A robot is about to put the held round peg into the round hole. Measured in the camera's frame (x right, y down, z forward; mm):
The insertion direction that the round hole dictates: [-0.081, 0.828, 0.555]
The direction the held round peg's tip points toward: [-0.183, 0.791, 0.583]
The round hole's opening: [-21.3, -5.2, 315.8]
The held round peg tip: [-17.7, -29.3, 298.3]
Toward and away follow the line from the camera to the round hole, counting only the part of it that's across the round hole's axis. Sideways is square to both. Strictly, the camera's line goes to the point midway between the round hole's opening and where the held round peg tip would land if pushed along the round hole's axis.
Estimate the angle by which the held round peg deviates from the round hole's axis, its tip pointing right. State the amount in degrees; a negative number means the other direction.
-6
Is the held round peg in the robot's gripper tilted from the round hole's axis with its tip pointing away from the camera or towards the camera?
Away
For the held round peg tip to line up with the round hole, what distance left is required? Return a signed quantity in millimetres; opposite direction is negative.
+1.2
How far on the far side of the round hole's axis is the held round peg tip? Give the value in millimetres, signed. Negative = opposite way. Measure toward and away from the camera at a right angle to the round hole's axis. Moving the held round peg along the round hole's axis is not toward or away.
-1.2
